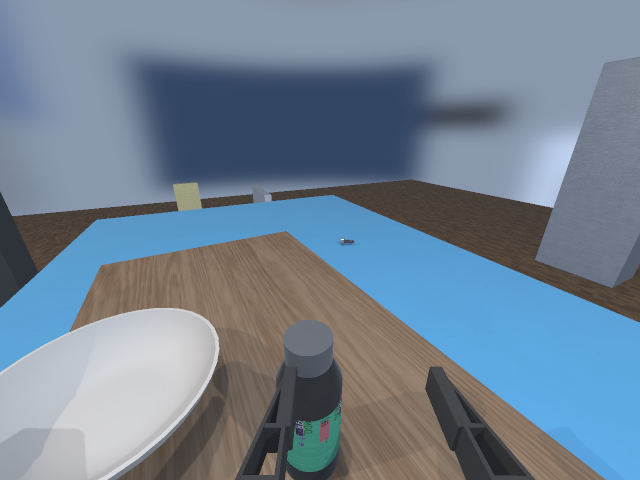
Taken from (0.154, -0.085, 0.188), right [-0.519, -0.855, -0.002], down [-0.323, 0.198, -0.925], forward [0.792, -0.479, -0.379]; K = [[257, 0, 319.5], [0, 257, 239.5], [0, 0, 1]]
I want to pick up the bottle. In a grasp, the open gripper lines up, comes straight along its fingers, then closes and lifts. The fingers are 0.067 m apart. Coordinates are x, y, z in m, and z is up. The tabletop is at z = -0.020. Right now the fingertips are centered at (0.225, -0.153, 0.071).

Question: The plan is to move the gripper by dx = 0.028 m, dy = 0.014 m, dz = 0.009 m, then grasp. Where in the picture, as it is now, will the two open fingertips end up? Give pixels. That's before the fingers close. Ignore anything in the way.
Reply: (252, 340) and (371, 340)

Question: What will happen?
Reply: It's held firmly, and lifts cleanly.

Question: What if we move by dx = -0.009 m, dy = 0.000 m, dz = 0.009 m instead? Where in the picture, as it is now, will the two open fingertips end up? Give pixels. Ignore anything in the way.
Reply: (305, 378) and (446, 379)

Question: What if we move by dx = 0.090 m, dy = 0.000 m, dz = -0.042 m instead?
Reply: (252, 334) and (330, 334)

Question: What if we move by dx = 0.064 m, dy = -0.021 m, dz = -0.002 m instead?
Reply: (284, 303) and (372, 303)

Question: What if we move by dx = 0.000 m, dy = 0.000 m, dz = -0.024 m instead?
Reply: (299, 409) and (420, 409)

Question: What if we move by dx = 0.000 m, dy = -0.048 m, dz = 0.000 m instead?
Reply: (368, 341) and (478, 341)

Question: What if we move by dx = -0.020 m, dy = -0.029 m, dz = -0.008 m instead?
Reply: (364, 391) and (492, 391)
